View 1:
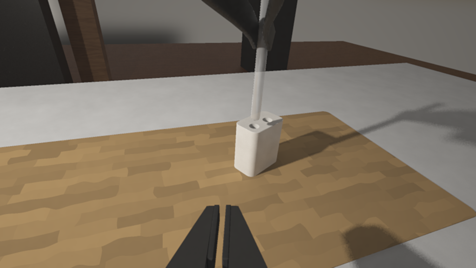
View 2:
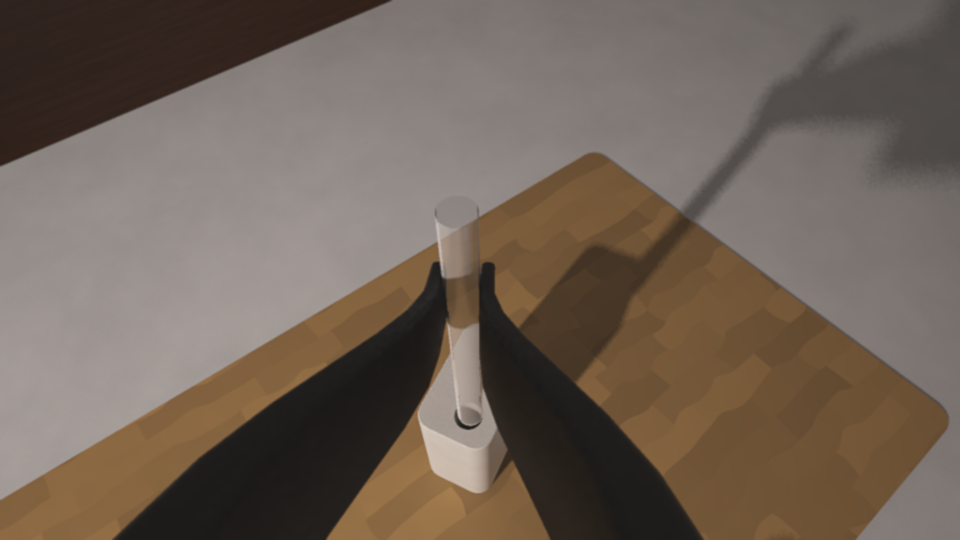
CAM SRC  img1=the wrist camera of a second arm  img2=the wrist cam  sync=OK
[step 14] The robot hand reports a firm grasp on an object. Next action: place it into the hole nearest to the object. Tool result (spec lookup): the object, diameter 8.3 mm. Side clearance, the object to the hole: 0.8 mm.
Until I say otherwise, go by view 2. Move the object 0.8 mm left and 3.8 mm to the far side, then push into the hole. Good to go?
Yes. It's already straight, so go ahead.
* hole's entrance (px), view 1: [254, 126]
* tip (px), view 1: [255, 120]
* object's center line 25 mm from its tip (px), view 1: [257, 93]
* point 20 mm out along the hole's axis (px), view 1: [256, 106]
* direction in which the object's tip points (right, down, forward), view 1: [-0.05, 0.86, 0.51]
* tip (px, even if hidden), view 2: [470, 417]
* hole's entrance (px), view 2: [468, 416]
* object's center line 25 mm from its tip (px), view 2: [468, 383]
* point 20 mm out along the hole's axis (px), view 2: [466, 391]
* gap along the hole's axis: 8.3 mm
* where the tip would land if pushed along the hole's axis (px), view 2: [471, 426]
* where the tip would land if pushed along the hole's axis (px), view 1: [254, 128]
